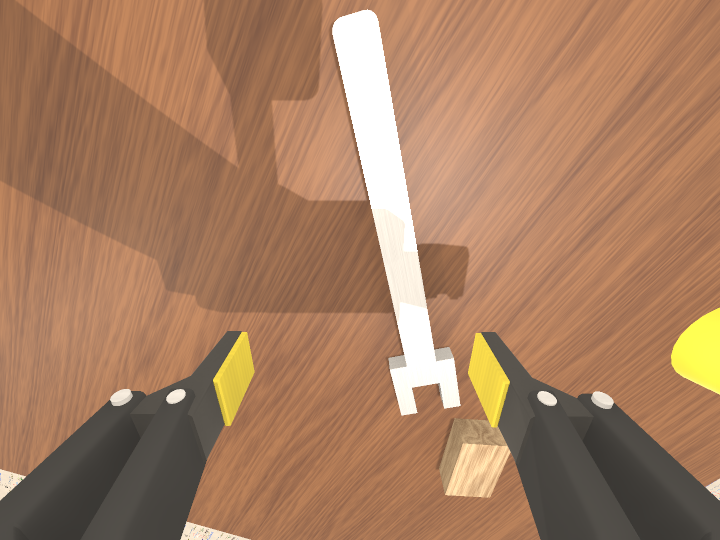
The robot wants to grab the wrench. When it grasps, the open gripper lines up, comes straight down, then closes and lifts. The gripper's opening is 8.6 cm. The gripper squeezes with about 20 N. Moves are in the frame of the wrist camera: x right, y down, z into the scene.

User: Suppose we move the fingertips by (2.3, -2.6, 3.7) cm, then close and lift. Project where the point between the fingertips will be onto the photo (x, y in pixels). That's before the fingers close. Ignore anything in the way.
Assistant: (405, 281)

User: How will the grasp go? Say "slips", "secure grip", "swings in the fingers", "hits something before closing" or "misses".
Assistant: secure grip
